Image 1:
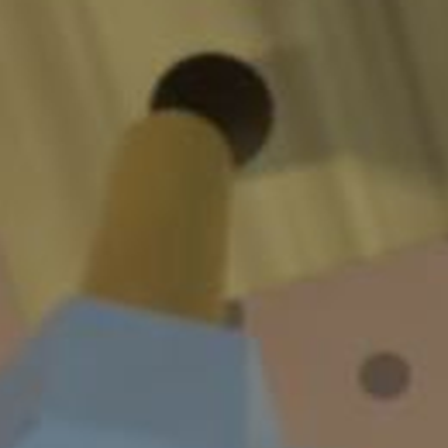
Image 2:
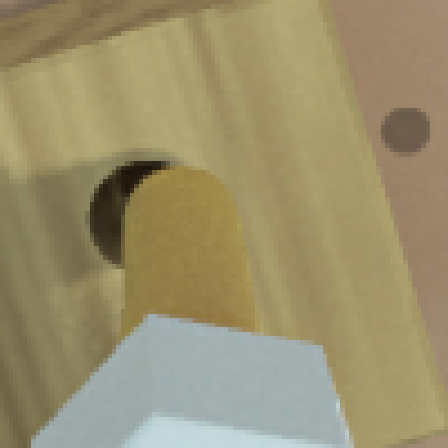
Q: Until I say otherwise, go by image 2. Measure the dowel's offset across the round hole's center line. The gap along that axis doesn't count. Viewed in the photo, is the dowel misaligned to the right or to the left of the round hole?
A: Right
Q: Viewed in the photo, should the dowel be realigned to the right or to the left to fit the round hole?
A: Left
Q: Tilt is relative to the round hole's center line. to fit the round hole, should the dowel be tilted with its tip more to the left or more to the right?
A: right
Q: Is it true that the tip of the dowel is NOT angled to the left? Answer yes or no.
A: no
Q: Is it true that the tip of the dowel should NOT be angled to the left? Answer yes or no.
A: yes
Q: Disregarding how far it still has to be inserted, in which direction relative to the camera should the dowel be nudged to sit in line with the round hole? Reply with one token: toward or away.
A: away
